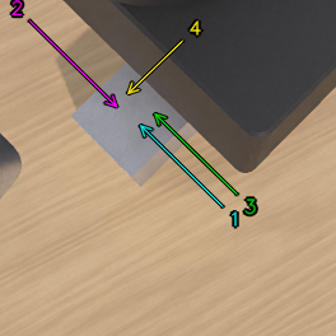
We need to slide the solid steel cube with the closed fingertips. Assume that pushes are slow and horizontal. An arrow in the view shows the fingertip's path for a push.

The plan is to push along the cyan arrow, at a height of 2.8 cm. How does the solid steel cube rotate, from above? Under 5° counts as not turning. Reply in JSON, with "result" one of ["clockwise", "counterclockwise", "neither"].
{"result": "neither"}
